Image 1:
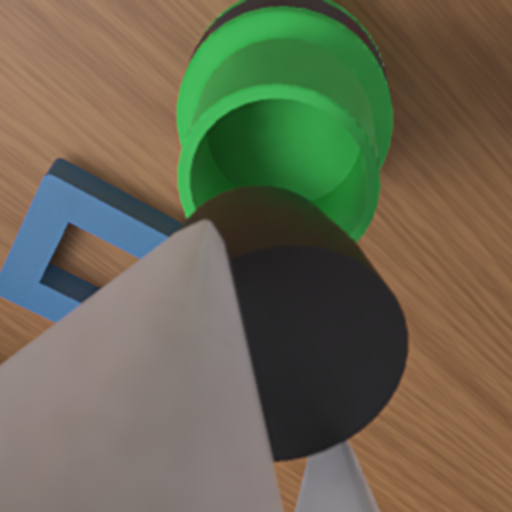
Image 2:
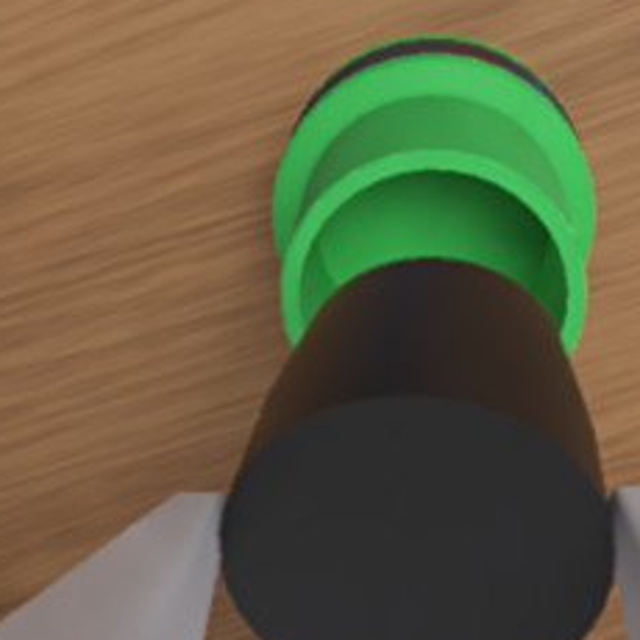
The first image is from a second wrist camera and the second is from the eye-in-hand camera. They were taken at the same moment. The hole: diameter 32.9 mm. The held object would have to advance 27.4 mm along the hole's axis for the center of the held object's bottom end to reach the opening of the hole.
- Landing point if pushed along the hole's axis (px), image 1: [265, 193]
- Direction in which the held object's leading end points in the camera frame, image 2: [0.03, -0.44, 0.90]
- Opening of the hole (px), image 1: [279, 187]
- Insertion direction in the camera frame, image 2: [-0.03, -0.26, 0.96]
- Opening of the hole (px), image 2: [434, 298]
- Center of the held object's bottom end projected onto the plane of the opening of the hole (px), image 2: [434, 276]
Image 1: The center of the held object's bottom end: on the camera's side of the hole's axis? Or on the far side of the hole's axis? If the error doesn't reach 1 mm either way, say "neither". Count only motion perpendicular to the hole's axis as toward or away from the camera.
Far side
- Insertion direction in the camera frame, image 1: [0.00, -0.61, 0.79]
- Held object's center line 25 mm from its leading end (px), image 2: [418, 540]
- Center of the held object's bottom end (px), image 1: [256, 268]
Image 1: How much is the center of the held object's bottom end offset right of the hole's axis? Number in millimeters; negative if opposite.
-2.4
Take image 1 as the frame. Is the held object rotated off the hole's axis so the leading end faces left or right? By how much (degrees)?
Left, 11°
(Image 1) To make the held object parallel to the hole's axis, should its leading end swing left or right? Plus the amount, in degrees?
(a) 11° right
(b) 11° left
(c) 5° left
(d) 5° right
a
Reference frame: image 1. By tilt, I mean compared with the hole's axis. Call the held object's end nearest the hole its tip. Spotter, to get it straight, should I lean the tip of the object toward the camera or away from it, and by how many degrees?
Toward the camera, 4°
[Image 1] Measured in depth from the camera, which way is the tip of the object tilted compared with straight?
Away from the camera
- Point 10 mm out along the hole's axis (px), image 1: [276, 212]
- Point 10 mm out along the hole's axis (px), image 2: [433, 330]
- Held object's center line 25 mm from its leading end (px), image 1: [281, 354]
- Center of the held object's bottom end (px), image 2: [433, 371]
